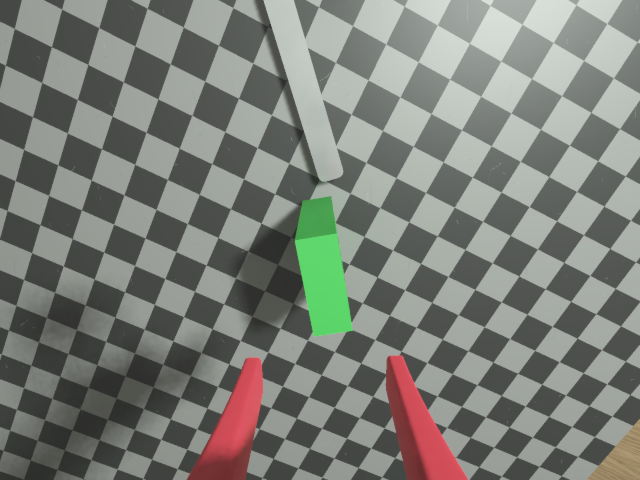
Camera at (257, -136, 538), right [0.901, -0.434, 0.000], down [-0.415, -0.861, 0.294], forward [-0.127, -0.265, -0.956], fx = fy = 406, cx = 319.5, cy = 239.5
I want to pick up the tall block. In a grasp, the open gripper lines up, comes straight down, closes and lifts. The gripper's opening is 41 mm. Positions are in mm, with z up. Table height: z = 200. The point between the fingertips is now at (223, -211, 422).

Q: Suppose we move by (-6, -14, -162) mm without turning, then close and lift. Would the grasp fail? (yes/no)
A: no

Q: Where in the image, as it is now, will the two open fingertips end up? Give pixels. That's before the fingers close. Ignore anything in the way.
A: (294, 255) and (351, 255)

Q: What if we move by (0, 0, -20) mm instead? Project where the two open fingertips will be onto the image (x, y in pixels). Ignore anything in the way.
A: (269, 343) and (378, 341)
